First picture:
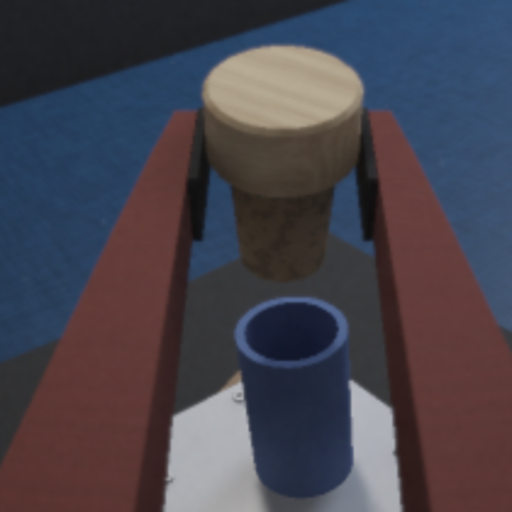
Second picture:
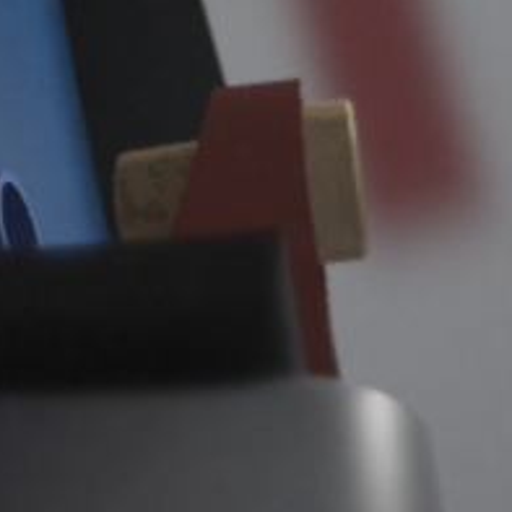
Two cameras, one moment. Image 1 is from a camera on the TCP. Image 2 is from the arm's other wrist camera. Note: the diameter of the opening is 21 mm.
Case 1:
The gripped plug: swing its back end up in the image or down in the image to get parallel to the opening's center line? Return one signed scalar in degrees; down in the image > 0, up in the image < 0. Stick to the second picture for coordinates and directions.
-10
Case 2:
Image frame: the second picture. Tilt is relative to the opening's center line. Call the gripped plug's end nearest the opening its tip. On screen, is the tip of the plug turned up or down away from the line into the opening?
up
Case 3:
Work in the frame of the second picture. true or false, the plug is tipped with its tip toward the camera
false
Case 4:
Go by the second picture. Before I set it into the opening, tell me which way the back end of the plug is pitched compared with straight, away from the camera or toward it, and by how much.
Toward the camera by 6°
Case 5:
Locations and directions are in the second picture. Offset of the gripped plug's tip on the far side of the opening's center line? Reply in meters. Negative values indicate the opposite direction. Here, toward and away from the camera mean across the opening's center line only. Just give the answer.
0.001
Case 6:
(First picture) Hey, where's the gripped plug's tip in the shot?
[282, 251]
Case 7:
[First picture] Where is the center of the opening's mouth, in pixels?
[291, 330]
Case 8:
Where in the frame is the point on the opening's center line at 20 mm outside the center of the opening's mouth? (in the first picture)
[284, 258]
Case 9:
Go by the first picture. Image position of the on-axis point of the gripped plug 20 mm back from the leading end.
[282, 179]
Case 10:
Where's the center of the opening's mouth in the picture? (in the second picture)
[22, 235]
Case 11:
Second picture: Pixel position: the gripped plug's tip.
[127, 202]
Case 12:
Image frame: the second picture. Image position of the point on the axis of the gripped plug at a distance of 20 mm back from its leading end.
[235, 192]
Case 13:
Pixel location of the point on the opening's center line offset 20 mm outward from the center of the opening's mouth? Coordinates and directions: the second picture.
[123, 209]
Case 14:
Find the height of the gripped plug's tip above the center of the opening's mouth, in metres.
0.021
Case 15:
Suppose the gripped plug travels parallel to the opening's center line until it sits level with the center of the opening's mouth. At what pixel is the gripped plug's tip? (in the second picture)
[22, 229]
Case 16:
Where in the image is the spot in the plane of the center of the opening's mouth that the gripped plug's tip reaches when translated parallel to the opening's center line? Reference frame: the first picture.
[289, 326]
